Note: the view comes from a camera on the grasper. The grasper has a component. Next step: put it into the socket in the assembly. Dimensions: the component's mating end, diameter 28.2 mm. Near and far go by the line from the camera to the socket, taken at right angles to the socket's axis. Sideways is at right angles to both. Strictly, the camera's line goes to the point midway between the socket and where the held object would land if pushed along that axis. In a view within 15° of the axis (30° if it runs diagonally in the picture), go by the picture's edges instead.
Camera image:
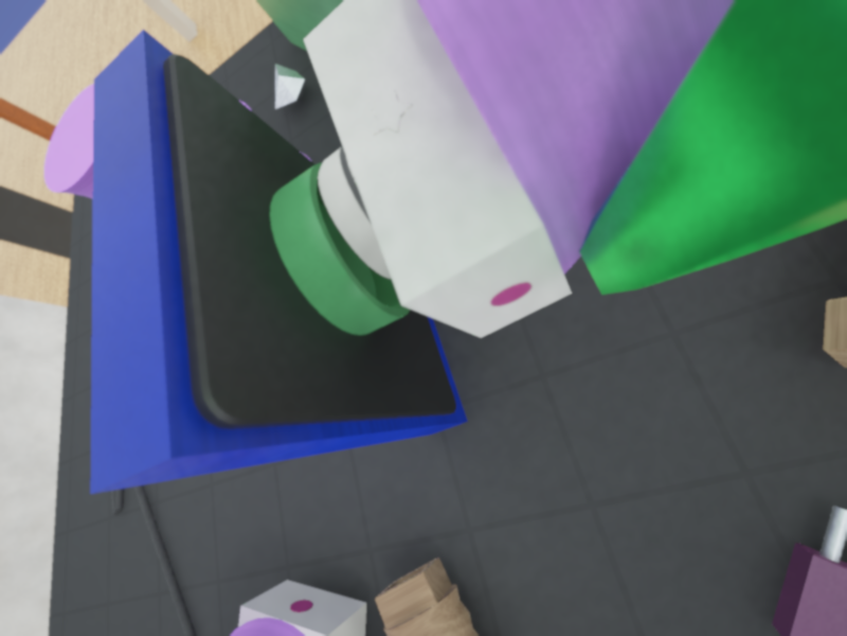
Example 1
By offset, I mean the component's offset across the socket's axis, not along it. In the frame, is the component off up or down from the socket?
up
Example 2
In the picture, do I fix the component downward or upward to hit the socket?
Fix it downward in the picture.
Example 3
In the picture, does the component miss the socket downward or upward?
It misses upward in the picture.
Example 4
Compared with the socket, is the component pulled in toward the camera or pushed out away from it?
Pulled in
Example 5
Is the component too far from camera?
No
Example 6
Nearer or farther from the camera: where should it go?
farther
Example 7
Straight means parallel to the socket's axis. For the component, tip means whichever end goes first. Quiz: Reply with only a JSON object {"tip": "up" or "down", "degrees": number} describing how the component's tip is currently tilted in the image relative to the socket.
{"tip": "down", "degrees": 3}
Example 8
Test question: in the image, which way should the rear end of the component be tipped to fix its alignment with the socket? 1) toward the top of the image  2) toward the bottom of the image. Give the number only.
2
